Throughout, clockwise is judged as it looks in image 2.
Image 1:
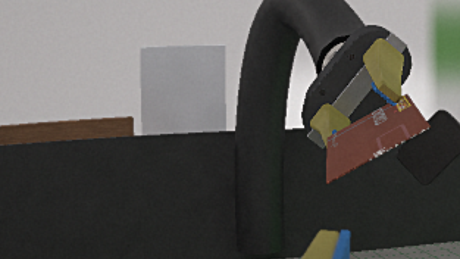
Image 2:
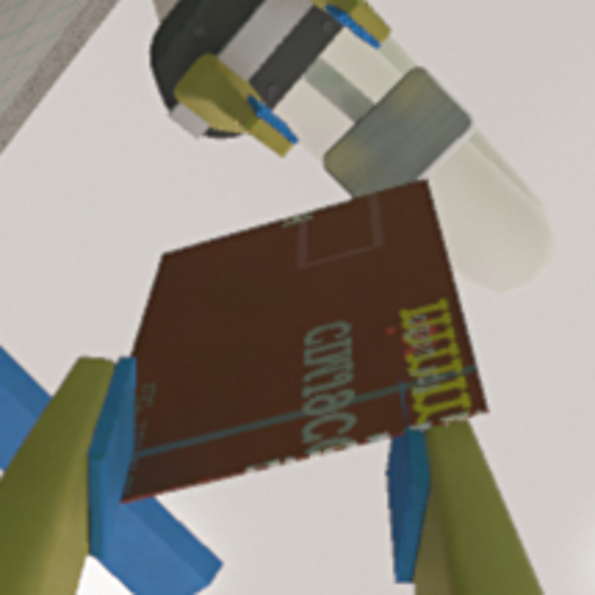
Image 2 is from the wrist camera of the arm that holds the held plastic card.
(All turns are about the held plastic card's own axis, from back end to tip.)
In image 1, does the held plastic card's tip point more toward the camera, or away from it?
Toward
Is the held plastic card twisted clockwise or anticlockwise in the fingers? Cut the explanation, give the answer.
Anticlockwise
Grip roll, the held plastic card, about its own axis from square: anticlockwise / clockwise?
Anticlockwise
